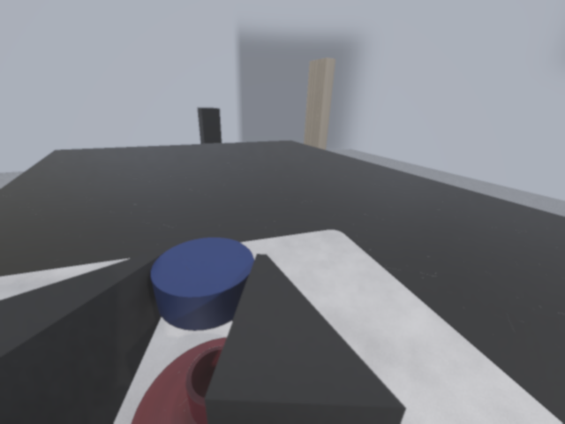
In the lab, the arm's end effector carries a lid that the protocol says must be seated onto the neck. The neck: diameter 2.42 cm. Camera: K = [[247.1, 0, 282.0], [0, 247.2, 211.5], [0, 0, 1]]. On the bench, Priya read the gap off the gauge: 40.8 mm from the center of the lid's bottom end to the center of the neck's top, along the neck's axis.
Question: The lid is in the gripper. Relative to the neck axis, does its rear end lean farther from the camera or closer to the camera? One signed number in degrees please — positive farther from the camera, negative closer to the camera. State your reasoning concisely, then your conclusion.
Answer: If it were straight, the lid would be seen about 49° from end-on
It's seen about 49° from end-on
Its rear end leans 49 - 49 = 0°
Answer: 0
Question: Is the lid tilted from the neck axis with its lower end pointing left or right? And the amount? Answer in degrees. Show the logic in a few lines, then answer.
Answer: Lower end at (208, 293)
10 mm back along its center line: (205, 268)
If it were straight, that would be at (205, 268)
The difference has a component of 0.0 px left
At about 3.31 px/mm, that's 0.0 / 3.31 = 0.0 mm
Its rear end leans asin(0.0 / 10) = 0° that way
Answer: 0 degrees
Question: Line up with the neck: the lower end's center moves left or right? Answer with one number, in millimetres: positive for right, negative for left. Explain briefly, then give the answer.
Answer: Lower end at (208, 293), neck at (217, 372)
Gap along the axis ≈ 40.8 mm
Pushed straight on, it lands at (217, 372)
Its miss has a component of 0.1 px left
Scale that way ≈ 2.66 px/mm
Offset = 0.1 / 2.66 = 0.0 mm
Answer: 0.0
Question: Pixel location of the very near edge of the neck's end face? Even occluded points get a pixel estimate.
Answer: (220, 402)
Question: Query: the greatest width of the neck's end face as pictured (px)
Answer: 65 px
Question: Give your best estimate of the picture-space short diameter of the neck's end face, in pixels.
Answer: 52 px
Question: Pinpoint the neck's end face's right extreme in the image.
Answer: (245, 363)
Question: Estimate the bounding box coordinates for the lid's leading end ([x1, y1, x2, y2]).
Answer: [158, 265, 254, 331]
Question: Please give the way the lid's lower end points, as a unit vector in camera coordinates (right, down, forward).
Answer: [-0.04, 0.91, 0.41]
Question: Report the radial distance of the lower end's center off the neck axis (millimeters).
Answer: 0.0 mm
